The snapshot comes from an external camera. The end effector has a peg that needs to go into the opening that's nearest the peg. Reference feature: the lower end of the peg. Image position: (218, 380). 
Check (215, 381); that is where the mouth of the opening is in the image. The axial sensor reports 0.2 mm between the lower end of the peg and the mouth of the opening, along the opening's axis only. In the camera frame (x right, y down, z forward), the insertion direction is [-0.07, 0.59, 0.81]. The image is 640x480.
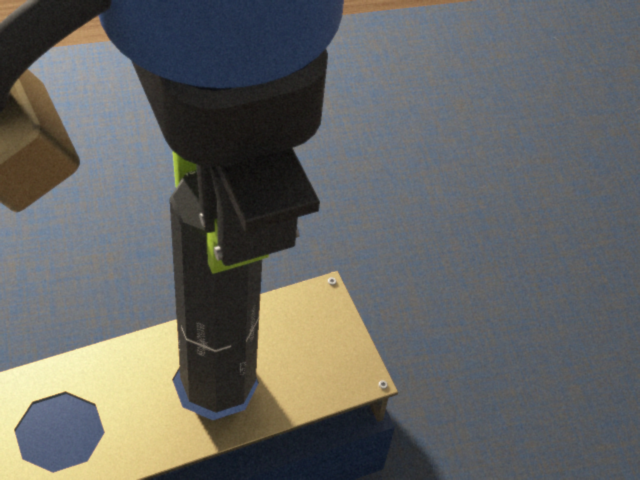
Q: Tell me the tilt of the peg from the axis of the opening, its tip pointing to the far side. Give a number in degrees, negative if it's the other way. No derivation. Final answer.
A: 0.0
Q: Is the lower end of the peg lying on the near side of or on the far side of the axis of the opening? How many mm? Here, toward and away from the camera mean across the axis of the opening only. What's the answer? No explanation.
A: far side, 0.4 mm
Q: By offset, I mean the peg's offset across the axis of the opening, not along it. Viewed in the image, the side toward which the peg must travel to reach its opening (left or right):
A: Left
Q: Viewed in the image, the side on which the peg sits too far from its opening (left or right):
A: Right
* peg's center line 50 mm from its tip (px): (217, 323)
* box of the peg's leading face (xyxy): [184, 351, 251, 410]
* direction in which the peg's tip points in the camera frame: [-0.07, 0.59, 0.80]
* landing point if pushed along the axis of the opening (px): (218, 380)
